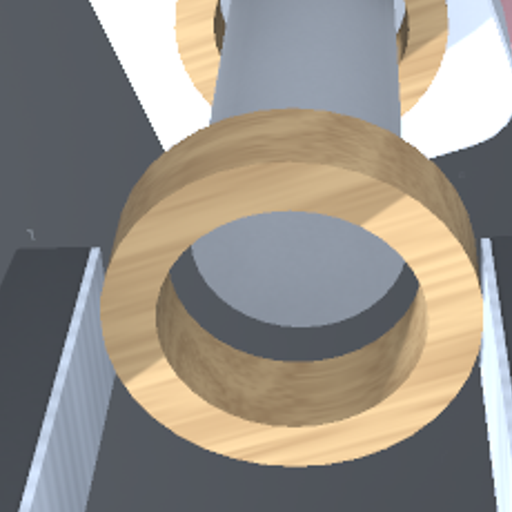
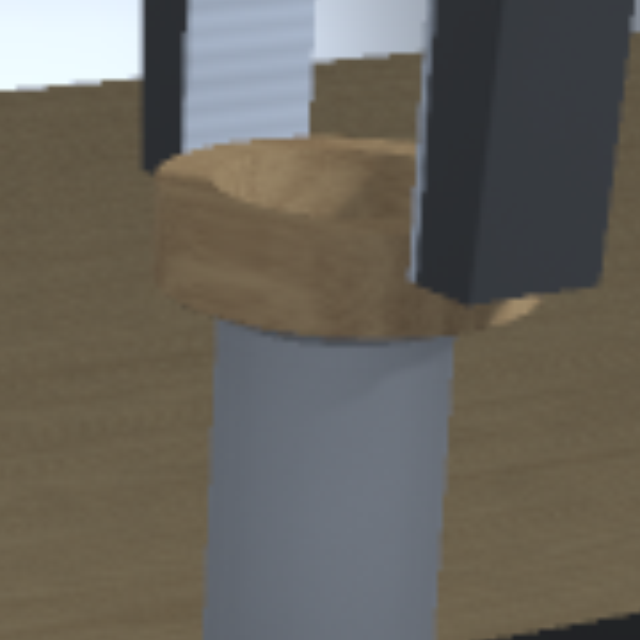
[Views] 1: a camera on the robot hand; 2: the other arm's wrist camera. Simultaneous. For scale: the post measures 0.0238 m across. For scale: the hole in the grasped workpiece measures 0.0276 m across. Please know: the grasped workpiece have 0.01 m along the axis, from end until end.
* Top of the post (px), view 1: (299, 241)
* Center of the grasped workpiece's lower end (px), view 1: (295, 262)
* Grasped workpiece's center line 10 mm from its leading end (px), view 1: (292, 321)
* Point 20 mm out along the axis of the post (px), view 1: (292, 362)
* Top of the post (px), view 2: (336, 311)
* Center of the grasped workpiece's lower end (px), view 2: (344, 282)
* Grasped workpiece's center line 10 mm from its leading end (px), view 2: (350, 186)
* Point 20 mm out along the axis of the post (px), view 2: (347, 117)
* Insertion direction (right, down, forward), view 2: [0.00, 0.95, 0.30]
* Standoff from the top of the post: 3.0 mm
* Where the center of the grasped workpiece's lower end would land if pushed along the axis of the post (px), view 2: (343, 311)
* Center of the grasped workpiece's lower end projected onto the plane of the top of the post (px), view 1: (296, 245)
